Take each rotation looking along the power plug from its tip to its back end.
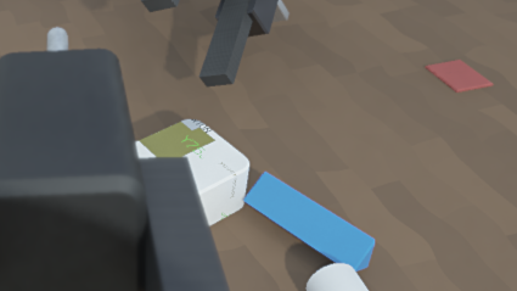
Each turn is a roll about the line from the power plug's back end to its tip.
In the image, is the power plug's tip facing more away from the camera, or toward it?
Away
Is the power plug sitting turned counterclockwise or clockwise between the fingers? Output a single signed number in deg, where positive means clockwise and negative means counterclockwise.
2
